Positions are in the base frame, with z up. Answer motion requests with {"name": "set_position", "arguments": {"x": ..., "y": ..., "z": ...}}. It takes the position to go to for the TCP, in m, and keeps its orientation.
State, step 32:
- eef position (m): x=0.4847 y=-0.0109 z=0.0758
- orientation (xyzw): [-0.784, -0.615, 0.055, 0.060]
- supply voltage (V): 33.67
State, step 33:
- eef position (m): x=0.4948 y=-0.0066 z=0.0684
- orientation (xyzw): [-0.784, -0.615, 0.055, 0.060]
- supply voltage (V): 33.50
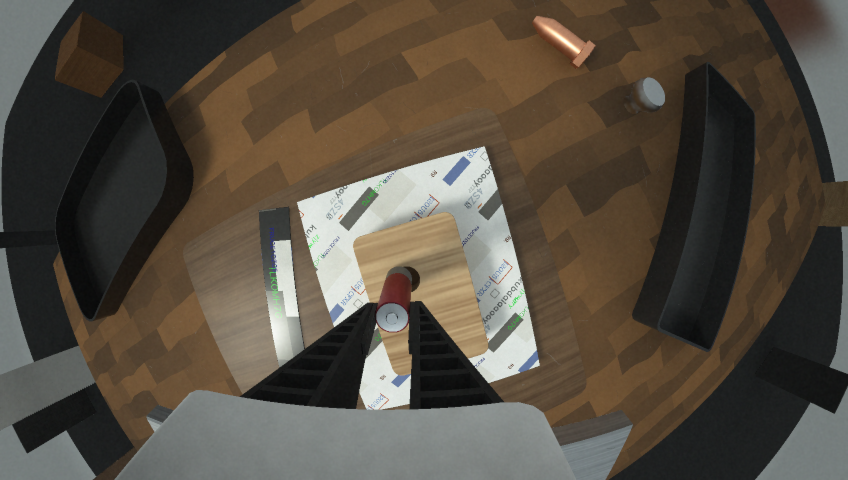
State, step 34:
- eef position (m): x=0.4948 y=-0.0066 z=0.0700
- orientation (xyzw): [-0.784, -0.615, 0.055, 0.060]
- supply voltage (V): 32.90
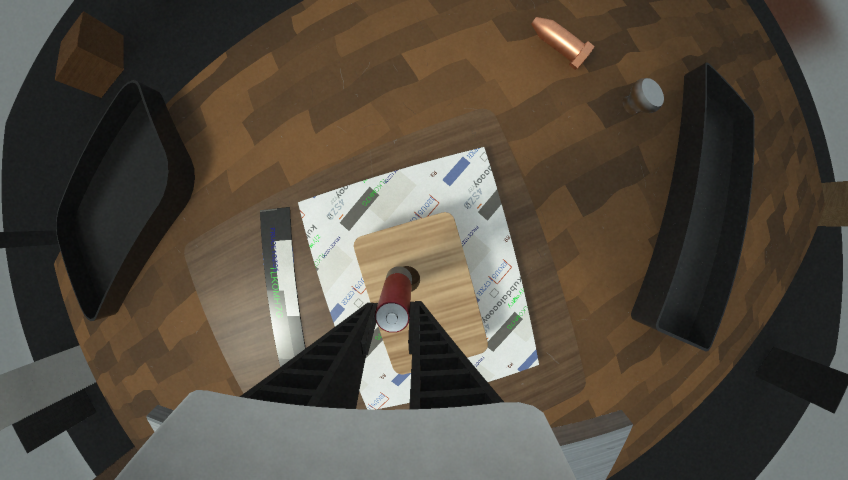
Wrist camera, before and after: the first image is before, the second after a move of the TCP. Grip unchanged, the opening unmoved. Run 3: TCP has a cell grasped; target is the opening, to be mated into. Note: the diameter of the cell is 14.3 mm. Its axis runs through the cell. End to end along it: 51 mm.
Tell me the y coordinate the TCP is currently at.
-0.0066

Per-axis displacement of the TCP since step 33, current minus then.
x=0.0000 y=0.0000 z=0.0016
